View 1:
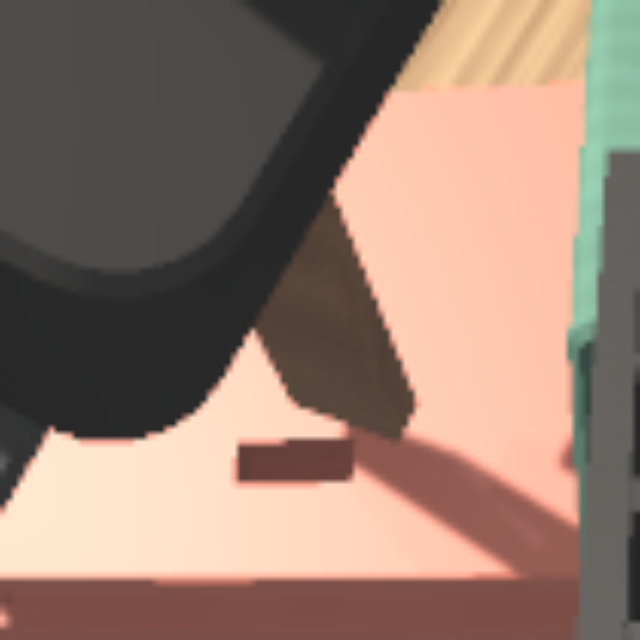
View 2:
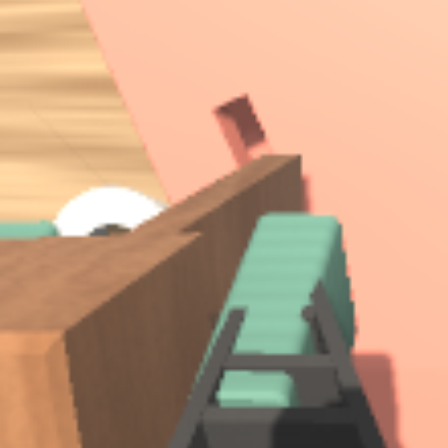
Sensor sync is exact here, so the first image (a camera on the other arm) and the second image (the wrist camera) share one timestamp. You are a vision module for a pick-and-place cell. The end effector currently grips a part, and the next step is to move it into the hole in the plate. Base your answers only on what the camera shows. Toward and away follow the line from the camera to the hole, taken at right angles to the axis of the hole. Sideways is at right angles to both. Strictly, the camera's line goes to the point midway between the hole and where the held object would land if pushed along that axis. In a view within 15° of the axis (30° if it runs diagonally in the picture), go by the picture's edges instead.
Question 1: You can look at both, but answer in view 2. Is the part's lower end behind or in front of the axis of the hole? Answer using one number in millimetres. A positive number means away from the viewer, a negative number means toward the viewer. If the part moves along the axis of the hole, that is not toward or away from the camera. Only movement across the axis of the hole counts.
-3
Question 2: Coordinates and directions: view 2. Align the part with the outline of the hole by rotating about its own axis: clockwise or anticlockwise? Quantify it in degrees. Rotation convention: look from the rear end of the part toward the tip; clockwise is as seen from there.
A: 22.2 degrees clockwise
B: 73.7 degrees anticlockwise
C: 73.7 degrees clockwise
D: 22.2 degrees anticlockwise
D
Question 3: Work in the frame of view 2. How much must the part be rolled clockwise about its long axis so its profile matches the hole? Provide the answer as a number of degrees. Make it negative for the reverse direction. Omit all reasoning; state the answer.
-22.2
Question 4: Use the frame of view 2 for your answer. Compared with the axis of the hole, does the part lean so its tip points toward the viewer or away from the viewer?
away
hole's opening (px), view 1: (294, 461)
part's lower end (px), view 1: (354, 404)
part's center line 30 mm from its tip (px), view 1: (299, 282)
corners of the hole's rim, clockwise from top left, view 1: (237, 441), (355, 438), (351, 482), (233, 484)
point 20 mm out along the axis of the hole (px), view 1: (254, 395)
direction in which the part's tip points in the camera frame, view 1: [0.08, 0.56, 0.82]
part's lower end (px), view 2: (284, 208)
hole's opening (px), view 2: (250, 149)
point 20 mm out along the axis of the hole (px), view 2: (204, 173)
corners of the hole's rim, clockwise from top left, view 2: (212, 110), (246, 93), (289, 188), (255, 204)
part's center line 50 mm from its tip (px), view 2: (162, 305)
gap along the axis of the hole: 8 mm
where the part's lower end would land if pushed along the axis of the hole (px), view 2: (300, 196)
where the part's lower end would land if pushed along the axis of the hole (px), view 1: (368, 431)
